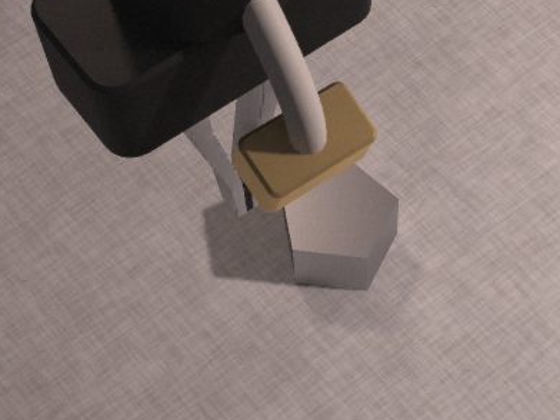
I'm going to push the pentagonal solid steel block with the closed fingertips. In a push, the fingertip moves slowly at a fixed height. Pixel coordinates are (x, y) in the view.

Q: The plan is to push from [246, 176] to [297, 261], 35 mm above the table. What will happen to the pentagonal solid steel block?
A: It slides, and turns counterclockwise by about 15° (seen from above).
